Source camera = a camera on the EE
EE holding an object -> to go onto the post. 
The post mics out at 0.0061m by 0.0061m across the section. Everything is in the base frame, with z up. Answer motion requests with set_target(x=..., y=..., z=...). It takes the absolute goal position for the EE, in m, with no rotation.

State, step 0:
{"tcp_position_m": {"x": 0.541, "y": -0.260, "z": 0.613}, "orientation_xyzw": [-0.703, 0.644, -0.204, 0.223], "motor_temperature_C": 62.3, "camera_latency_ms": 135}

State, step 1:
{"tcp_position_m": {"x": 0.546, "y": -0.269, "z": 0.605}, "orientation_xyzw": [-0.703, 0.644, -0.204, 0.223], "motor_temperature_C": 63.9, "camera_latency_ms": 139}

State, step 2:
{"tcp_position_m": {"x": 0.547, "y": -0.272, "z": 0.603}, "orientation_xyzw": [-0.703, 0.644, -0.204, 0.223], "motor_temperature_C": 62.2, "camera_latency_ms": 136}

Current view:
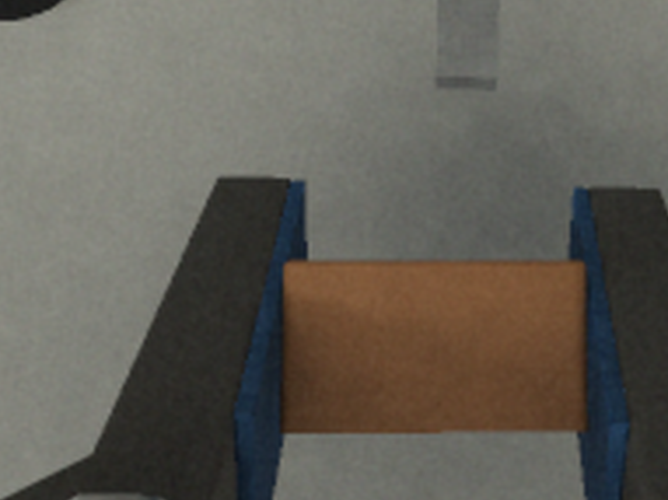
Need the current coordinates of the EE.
{"x": 0.547, "y": -0.272, "z": 0.603}
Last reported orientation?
[-0.703, 0.644, -0.204, 0.223]
